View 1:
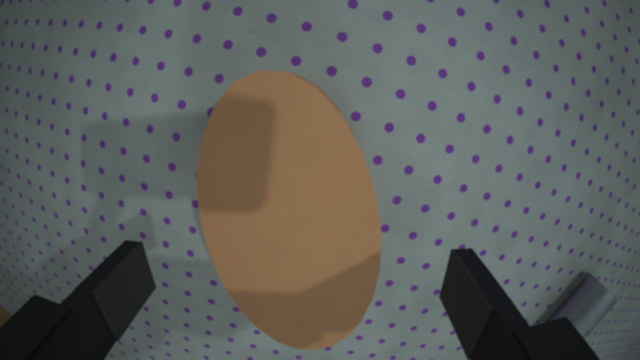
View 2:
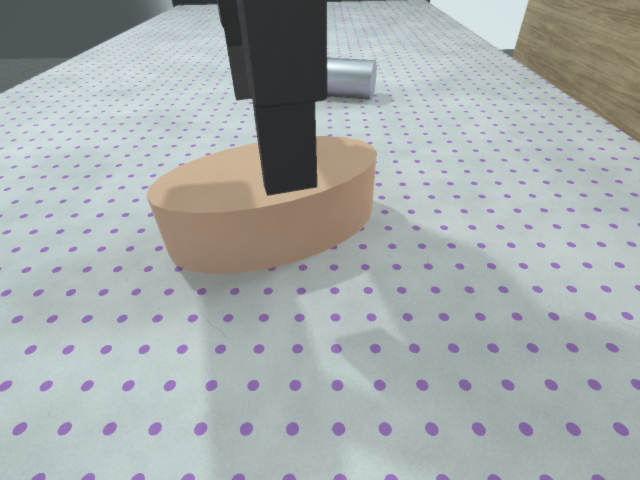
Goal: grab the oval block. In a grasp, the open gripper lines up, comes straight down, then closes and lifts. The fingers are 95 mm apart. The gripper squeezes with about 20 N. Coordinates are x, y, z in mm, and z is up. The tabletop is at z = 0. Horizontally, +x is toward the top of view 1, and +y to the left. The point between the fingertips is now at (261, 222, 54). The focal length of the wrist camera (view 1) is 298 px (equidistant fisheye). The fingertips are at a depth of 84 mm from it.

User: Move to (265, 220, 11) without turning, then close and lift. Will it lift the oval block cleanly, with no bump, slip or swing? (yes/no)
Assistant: yes

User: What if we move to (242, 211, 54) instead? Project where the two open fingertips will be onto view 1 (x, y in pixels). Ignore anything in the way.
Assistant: (190, 313) and (460, 315)

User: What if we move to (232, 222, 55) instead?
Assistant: (170, 330) and (427, 340)

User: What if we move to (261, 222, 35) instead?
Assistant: (173, 238) and (427, 243)

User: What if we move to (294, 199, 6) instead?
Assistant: (241, 136) and (464, 140)

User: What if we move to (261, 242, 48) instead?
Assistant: (115, 249) and (378, 265)

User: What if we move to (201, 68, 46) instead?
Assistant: (515, 348) and (619, 311)

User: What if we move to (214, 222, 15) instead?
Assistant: (210, 298) and (399, 303)
